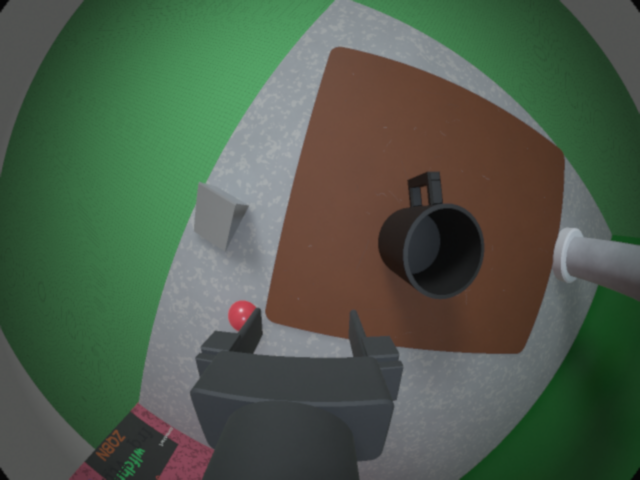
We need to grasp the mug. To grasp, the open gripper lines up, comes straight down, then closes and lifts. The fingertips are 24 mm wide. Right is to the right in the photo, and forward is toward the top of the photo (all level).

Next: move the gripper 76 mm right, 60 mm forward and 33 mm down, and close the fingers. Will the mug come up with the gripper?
Yes
